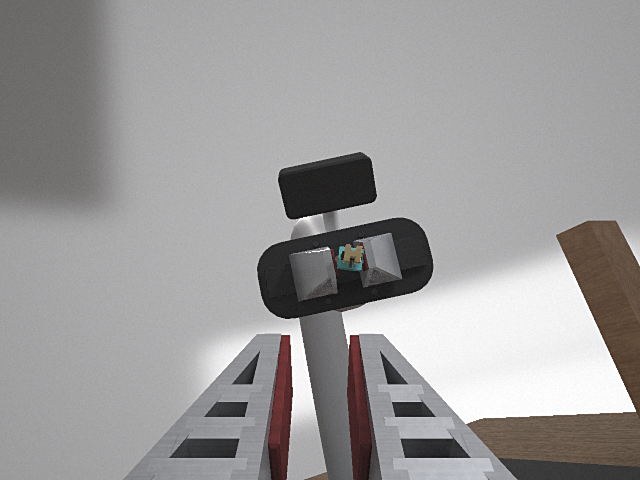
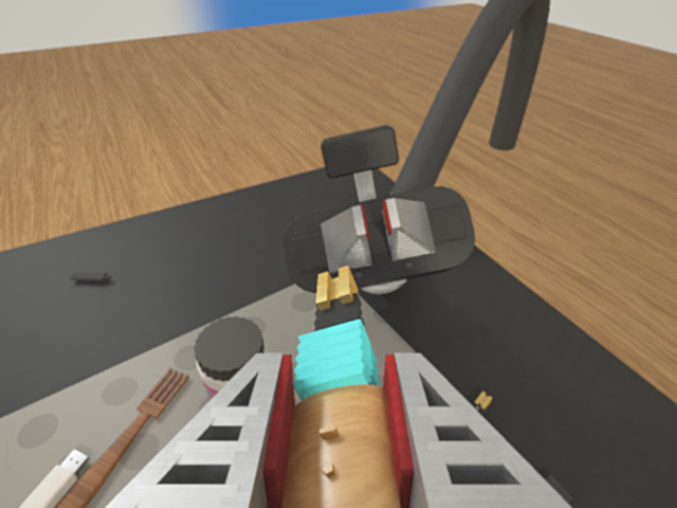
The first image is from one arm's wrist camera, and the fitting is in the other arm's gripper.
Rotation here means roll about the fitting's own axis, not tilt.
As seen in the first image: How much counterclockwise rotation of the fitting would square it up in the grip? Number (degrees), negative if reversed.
19.1
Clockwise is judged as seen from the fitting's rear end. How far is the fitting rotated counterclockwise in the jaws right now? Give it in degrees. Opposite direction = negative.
19.1
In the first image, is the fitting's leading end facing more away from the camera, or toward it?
toward
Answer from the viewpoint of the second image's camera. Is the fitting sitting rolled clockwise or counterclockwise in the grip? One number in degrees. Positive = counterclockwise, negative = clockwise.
19.1
